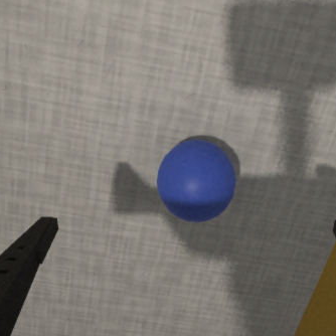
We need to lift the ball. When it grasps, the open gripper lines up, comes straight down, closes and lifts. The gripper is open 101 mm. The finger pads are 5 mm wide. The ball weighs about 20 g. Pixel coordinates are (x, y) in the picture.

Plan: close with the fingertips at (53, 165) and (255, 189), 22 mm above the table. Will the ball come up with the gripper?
Yes.
